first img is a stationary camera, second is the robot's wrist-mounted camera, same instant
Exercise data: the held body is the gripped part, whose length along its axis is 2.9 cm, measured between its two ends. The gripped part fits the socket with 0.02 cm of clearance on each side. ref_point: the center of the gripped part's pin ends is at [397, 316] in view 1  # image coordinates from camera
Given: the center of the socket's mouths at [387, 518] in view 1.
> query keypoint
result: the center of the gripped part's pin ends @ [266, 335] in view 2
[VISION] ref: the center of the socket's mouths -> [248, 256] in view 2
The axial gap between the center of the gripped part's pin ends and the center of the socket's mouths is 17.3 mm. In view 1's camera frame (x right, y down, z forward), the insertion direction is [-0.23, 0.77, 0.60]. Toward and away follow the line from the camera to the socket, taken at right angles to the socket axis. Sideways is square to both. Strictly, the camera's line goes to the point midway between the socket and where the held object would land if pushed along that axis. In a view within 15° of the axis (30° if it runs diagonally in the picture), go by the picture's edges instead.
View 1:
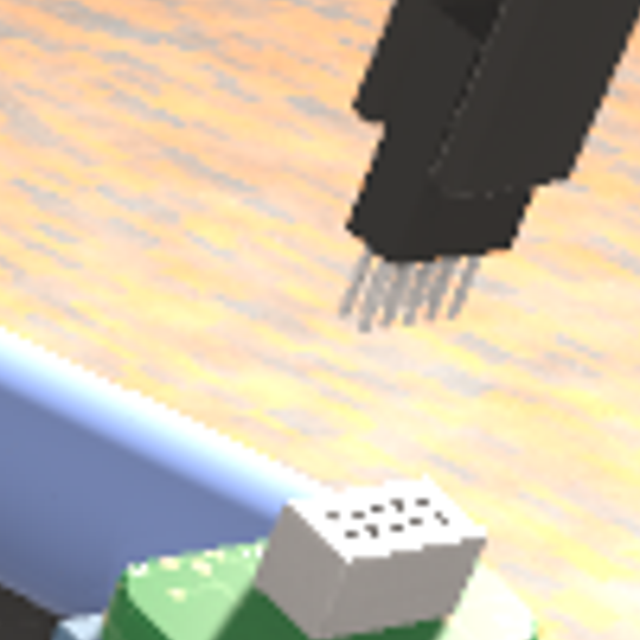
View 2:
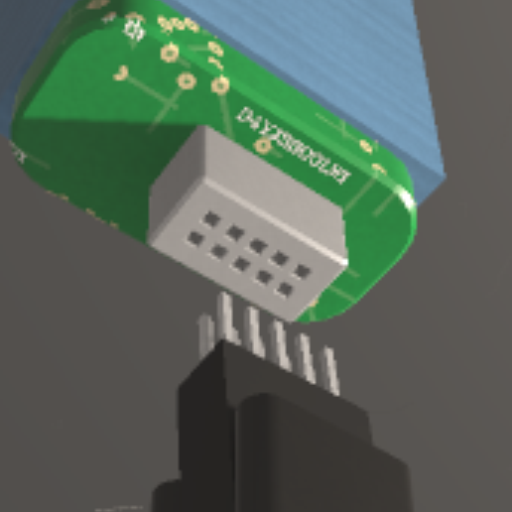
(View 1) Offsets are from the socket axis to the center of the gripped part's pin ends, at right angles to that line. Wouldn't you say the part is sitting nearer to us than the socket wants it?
No
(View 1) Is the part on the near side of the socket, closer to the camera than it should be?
No
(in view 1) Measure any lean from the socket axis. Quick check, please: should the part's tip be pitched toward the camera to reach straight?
No
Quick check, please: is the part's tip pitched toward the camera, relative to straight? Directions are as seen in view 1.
Yes
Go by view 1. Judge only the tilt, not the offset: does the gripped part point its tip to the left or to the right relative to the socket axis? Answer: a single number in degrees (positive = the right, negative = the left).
1
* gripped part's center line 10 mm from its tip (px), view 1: [438, 214]
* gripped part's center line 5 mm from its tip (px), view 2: [270, 377]
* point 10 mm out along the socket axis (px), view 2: [250, 329]
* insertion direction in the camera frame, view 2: [-0.02, -0.78, 0.63]
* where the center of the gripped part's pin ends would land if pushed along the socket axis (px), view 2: [260, 203]
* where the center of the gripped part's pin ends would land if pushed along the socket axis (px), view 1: [327, 485]
